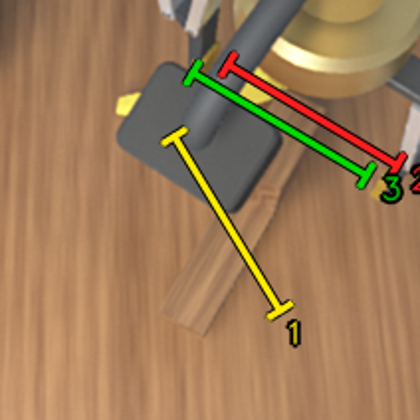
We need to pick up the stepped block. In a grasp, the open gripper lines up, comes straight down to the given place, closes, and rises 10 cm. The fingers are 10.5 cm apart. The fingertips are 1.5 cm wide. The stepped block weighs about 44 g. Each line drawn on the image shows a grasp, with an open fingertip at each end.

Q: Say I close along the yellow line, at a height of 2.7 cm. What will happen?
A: The fingers miss it, and close on air.
